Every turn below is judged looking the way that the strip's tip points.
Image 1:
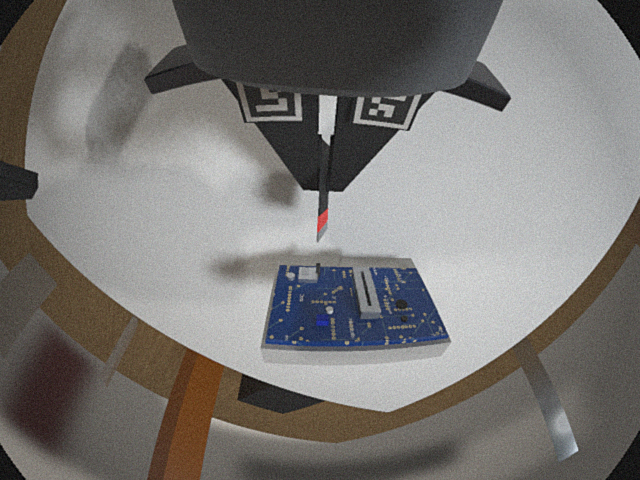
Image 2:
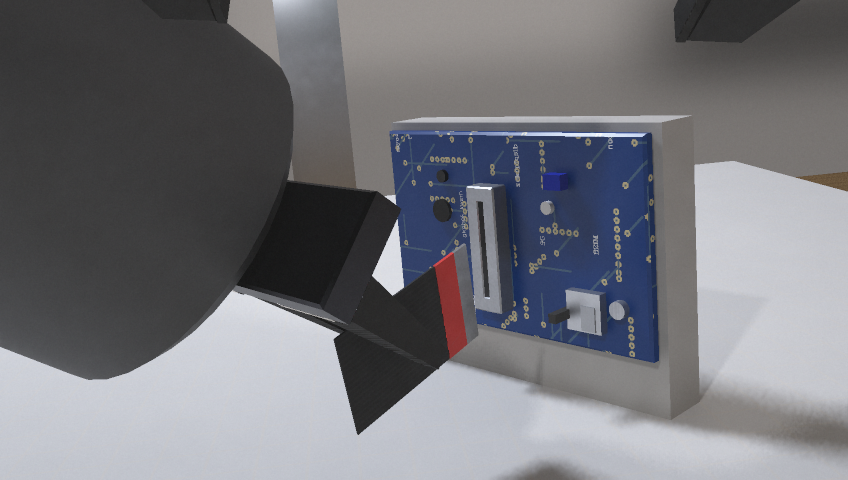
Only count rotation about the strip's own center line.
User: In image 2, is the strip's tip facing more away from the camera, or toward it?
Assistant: away

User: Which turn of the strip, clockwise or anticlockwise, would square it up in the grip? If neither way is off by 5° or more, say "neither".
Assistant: anticlockwise
